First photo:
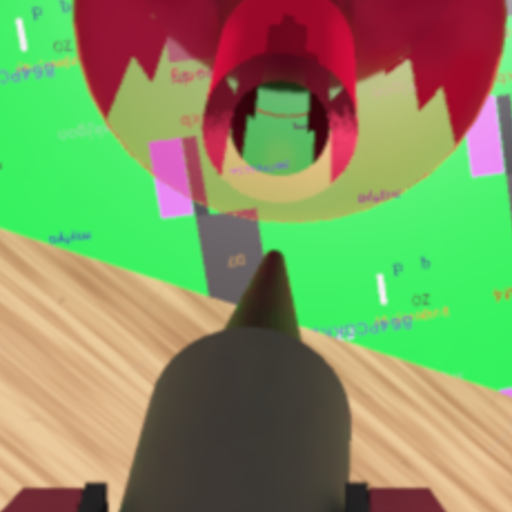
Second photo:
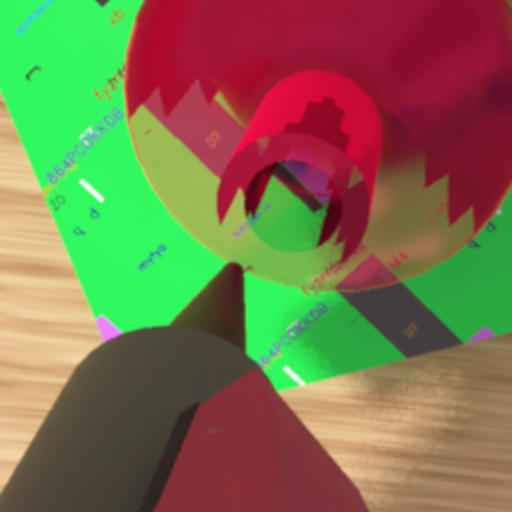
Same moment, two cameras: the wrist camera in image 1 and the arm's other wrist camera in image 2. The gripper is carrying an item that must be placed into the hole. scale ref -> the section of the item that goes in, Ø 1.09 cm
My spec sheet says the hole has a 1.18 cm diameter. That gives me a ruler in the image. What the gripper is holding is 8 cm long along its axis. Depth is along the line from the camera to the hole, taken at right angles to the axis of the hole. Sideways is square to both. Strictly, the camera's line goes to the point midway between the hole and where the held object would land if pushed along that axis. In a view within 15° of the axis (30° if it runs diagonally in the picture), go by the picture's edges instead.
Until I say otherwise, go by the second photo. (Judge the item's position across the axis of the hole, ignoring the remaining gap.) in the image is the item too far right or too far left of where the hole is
too far left
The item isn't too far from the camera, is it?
No, it isn't.
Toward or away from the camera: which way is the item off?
Toward the camera
